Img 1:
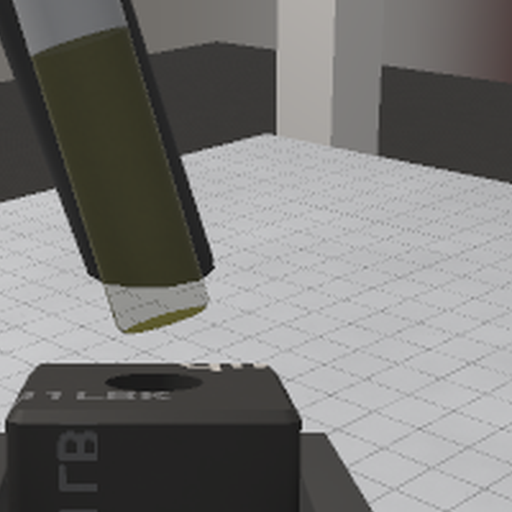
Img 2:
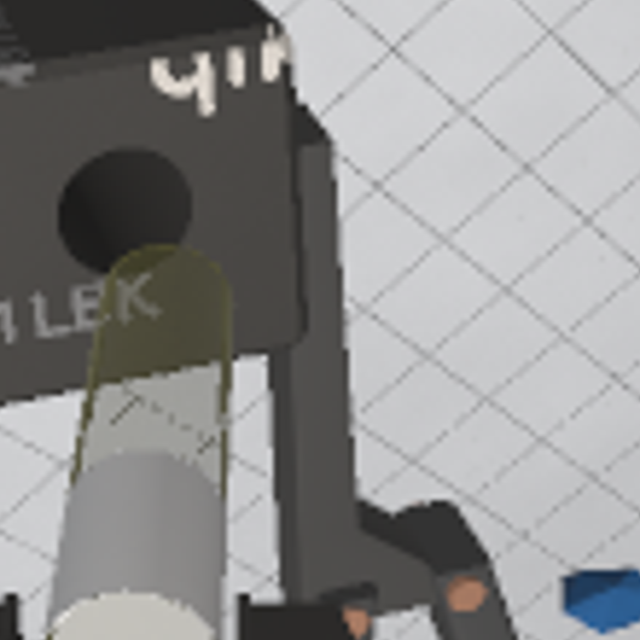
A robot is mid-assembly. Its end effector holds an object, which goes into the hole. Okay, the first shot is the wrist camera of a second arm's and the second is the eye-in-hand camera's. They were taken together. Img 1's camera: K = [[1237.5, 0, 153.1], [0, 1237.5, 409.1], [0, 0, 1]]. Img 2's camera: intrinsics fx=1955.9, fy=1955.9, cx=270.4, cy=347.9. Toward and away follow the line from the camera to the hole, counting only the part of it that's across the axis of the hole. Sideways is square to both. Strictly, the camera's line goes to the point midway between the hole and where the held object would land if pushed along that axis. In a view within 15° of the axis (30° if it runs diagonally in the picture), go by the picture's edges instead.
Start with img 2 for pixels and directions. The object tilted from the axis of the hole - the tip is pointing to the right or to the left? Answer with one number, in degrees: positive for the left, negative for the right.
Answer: -15.8
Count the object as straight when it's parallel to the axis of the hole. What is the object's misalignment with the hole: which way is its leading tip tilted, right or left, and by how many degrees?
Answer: Right, 15.8 degrees
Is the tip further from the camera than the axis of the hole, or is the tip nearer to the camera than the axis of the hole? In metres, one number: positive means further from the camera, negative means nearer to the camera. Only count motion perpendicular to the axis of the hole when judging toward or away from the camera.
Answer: 0.0056
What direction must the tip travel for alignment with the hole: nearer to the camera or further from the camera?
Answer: Nearer
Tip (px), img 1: (164, 320)
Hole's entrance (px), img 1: (154, 382)
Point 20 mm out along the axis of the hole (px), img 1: (154, 237)
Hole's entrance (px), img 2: (125, 212)
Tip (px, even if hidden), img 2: (167, 300)
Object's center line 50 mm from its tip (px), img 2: (136, 617)
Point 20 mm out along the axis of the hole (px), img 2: (176, 300)
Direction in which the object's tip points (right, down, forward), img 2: [0.00, -0.49, 0.87]
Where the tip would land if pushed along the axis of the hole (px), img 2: (143, 259)
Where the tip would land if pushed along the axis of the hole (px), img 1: (164, 389)
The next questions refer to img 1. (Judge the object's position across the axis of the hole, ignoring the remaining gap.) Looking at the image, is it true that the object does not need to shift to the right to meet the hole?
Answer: Yes
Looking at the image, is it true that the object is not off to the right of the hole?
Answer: No
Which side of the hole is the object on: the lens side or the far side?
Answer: the lens side
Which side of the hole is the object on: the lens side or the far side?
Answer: the lens side
